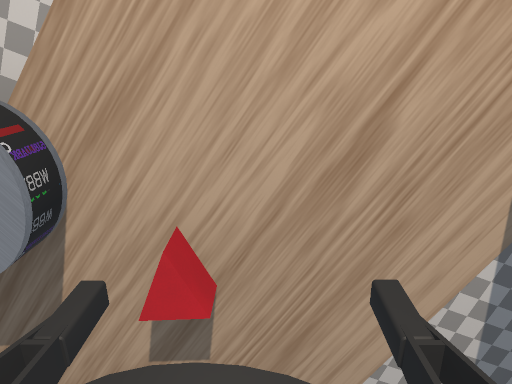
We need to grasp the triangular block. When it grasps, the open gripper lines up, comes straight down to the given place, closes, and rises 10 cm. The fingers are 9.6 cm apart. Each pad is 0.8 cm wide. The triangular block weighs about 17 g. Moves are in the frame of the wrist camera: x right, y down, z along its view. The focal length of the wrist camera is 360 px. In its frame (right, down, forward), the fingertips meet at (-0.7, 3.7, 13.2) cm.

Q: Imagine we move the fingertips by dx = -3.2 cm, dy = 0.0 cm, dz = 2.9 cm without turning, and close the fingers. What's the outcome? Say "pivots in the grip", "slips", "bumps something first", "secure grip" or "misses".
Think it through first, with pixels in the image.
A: Open fingertips: (63, 274) and (276, 274)
Their height above the table: 3.6 cm
Way in: clear.
Between the pads: nothing. They close 0.8 cm short of it.
Answer: misses

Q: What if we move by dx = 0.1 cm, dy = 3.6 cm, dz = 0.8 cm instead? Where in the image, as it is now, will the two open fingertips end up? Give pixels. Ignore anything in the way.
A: (119, 379) and (366, 380)

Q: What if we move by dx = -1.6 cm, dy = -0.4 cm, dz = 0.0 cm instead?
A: (63, 282) and (325, 281)

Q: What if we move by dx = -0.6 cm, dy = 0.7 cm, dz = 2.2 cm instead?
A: (114, 294) and (339, 294)
